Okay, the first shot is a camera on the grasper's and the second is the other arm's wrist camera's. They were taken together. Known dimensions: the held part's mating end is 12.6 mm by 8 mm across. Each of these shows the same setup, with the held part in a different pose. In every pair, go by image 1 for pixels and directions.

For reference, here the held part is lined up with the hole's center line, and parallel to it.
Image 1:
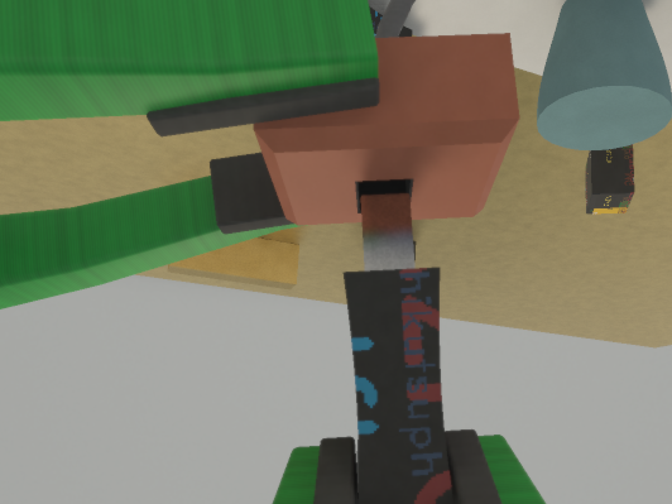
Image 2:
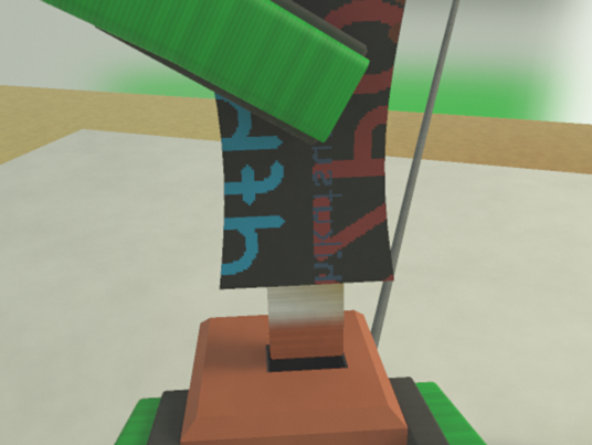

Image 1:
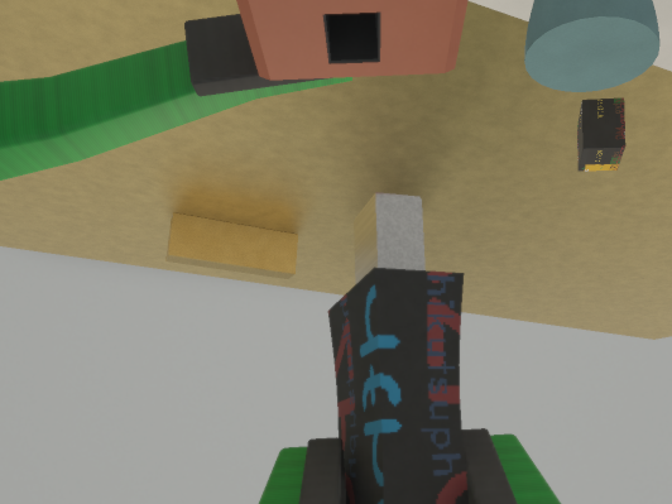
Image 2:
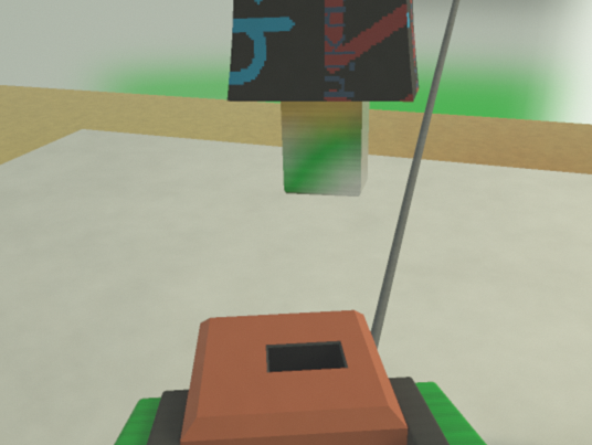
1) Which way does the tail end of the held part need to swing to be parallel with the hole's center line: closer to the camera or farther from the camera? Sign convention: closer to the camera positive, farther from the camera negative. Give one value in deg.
0

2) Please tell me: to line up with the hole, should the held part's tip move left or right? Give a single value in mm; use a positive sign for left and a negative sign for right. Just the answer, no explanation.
4

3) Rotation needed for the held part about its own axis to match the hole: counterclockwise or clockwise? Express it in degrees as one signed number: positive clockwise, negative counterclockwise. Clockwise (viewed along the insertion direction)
-18

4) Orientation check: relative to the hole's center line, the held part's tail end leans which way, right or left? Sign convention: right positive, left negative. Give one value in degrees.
-1

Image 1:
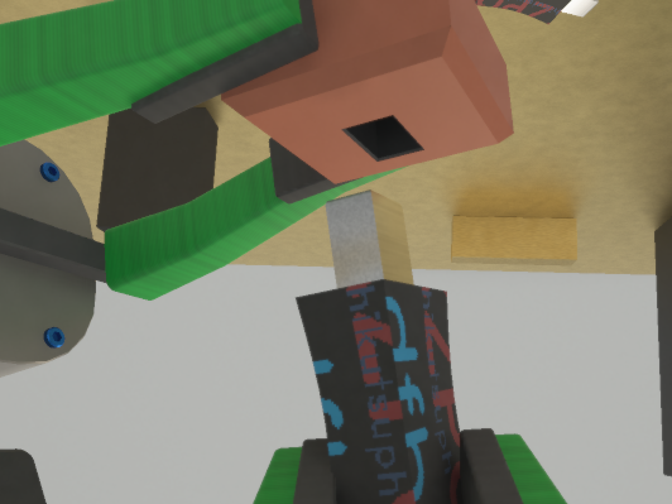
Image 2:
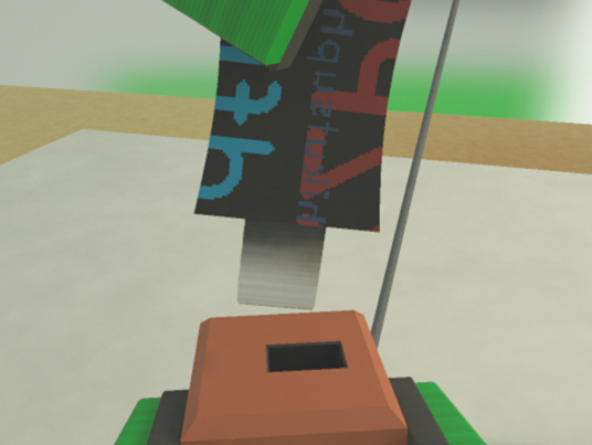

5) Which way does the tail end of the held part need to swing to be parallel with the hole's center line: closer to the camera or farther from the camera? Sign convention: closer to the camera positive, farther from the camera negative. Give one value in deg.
7

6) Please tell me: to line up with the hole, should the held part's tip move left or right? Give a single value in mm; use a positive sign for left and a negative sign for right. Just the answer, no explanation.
-4

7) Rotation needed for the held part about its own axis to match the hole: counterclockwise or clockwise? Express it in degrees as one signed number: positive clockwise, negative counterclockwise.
0

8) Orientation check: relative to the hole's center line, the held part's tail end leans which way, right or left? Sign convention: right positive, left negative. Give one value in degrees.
5
